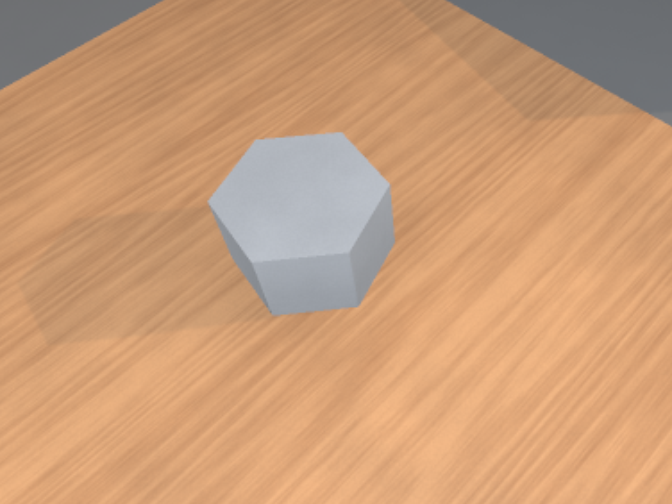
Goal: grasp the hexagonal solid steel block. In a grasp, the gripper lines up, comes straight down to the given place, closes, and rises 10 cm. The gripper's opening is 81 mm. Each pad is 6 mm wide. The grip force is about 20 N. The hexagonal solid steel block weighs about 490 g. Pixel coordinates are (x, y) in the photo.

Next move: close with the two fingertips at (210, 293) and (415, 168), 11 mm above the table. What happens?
It's held firmly, and lifts cleanly.
